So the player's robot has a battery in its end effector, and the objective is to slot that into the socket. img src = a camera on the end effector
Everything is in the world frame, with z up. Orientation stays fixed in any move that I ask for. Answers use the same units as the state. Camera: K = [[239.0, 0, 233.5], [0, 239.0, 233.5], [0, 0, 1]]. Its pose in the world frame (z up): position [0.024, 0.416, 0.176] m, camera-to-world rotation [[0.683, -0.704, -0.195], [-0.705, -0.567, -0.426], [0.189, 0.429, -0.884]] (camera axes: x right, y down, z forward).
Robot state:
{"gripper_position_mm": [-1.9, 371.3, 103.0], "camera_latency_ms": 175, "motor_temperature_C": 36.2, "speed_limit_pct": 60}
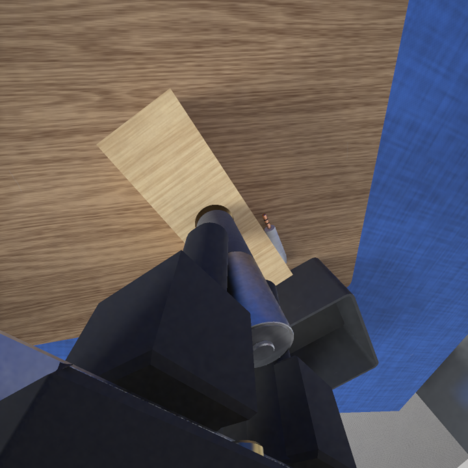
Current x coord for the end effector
-1.9
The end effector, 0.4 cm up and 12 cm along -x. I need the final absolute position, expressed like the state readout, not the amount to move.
[-121.9, 371.3, 107.0]
